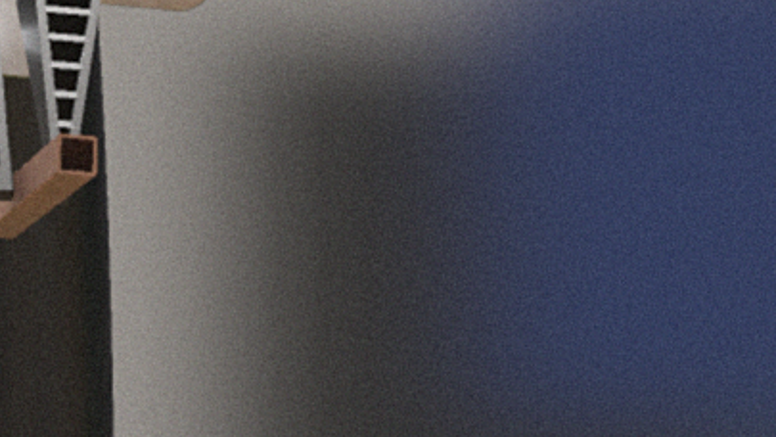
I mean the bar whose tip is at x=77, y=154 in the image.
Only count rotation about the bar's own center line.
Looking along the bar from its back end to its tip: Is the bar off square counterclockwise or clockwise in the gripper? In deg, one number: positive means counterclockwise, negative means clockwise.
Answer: 0
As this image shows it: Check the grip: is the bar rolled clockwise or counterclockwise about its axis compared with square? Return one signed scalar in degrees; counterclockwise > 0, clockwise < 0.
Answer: 0
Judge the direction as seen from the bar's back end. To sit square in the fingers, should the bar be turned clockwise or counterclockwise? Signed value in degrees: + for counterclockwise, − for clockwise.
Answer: 0
